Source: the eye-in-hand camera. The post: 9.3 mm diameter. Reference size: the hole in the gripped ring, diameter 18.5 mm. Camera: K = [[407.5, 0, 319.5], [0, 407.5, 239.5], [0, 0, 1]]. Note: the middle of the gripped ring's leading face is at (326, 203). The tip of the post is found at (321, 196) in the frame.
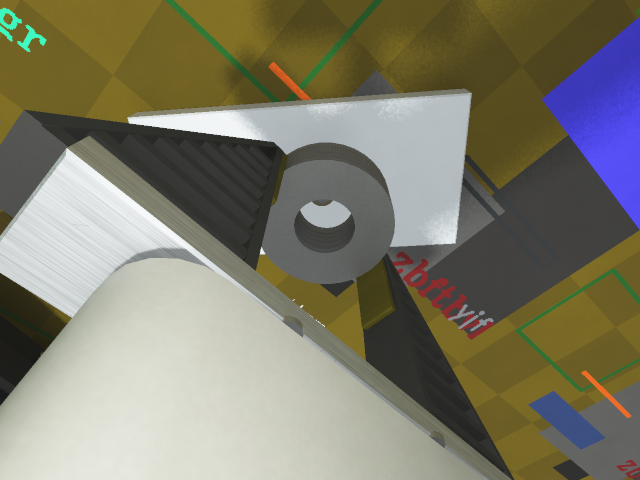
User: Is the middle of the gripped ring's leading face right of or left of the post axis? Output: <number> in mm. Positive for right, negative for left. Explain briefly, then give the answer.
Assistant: Leading end at (326, 203), post at (321, 196)
Gap along the axis ≈ 6.9 mm
Pushed straight on, it lands at (326, 195)
Its miss has a component of 4.1 px right
Scale that way ≈ 2.82 px/mm
Offset = 4.1 / 2.82 = 1.5 mm
=> 1.5
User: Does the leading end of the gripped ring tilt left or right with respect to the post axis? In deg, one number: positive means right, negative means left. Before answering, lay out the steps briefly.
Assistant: Leading end at (326, 203)
10 mm back along its center line: (325, 217)
If it were straight, that would be at (326, 216)
The difference has a component of 1.1 px left
At about 3.15 px/mm, that's 1.1 / 3.15 = 0.3 mm
Its tail end leans asin(0.3 / 10) = 2° that way, so its leading end points right
=> 2
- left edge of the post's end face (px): (314, 196)
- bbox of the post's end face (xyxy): [314, 189, 329, 203]
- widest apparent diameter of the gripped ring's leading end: 125 px
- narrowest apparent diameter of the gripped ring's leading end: 114 px
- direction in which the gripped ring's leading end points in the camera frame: [0.04, -0.50, 0.87]
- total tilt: 2 degrees
